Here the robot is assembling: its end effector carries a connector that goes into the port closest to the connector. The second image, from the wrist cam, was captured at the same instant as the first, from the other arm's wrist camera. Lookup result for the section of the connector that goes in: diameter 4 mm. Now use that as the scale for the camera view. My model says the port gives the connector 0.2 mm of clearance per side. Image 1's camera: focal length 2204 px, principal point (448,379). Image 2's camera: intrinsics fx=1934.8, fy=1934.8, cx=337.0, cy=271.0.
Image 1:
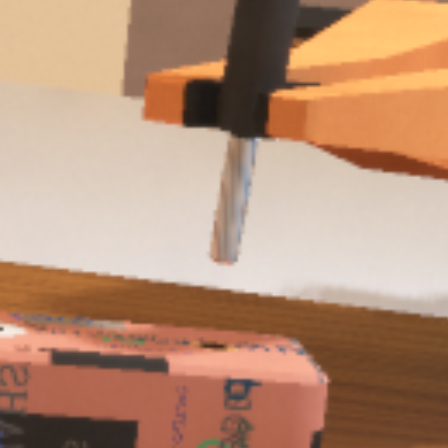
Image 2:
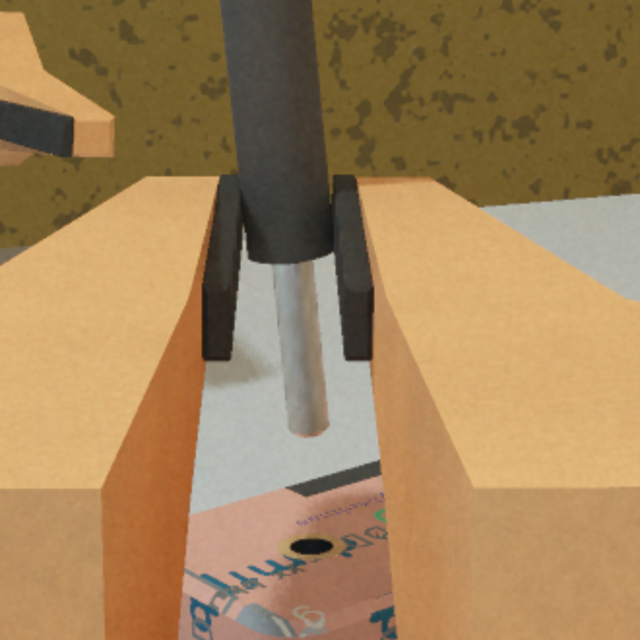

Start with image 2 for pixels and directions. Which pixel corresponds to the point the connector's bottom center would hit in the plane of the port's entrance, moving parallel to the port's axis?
(311,546)
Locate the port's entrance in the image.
(311,546)
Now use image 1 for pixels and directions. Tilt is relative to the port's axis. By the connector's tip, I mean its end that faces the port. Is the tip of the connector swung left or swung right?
It's swung left.
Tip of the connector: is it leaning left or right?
Left.
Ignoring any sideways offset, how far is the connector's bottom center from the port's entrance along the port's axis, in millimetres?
11.8 mm
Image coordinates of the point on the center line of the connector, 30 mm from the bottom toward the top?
(260,44)
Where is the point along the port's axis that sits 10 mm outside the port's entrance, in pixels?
(221,274)
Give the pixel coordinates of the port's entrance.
(213,346)
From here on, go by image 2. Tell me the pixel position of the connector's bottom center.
(309,432)
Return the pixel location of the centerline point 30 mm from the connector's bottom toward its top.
(278,127)
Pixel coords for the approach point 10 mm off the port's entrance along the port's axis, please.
(309,450)
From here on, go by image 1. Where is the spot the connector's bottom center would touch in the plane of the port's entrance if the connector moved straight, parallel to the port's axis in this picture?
(213,346)
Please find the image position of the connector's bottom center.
(222,262)
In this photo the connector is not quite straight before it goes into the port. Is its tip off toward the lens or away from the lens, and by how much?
Away from the lens, 2°
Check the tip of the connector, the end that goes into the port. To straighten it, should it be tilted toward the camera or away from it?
Toward the camera
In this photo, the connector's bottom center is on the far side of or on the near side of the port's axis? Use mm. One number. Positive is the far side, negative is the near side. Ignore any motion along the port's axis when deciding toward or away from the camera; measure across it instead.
0.0
